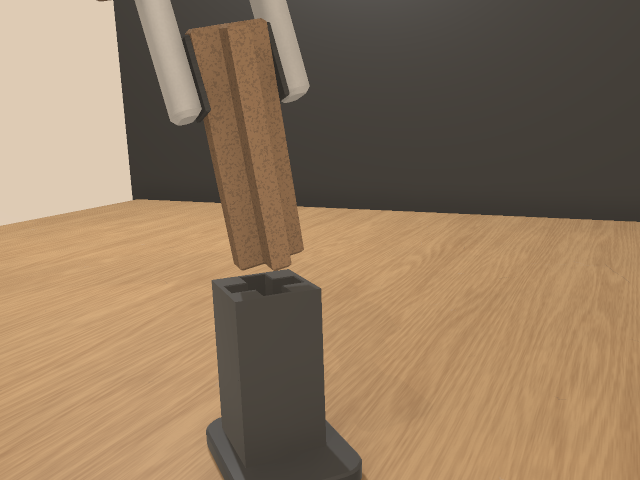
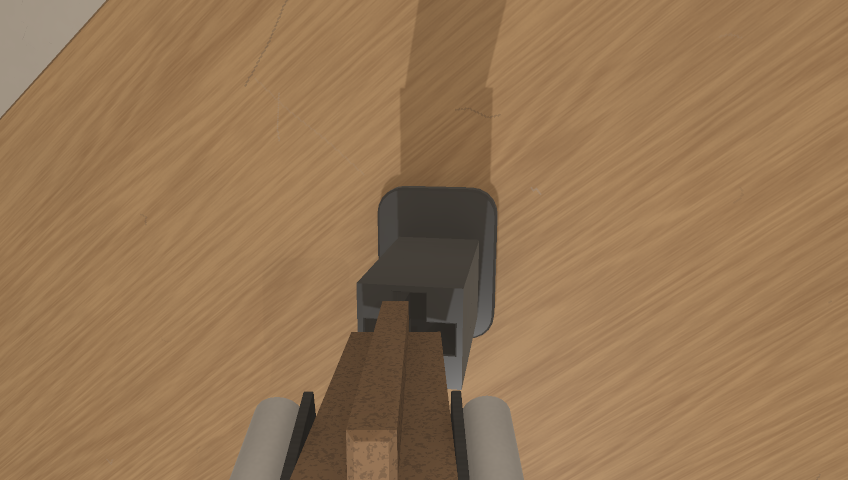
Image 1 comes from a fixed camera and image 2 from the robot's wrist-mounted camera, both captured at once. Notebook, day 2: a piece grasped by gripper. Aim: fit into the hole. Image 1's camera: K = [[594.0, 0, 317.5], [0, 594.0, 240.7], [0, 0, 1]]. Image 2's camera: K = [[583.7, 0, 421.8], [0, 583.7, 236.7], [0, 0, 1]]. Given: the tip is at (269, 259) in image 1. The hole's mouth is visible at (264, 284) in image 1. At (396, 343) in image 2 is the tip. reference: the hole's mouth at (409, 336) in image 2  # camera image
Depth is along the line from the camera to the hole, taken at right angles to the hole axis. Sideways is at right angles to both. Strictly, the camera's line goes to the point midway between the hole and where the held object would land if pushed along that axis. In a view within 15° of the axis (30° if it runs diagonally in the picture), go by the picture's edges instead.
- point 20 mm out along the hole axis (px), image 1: (261, 233)
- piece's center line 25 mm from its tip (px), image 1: (258, 197)
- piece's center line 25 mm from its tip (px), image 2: (392, 373)
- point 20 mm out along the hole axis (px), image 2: (395, 364)
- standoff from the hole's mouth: 10.0 mm
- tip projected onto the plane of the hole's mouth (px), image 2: (402, 330)
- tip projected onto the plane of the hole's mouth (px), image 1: (271, 284)

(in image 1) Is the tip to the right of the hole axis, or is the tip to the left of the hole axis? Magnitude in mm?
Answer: right, 2.5 mm

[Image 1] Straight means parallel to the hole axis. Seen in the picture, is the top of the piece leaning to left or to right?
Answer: left

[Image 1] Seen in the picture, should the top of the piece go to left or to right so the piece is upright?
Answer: right

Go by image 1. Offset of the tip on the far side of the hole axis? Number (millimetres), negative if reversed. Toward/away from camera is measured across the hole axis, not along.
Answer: -1.2

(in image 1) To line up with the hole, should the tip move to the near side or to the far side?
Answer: far side

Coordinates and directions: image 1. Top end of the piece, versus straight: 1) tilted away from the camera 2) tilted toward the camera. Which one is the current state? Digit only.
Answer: 2

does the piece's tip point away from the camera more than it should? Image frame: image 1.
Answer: yes
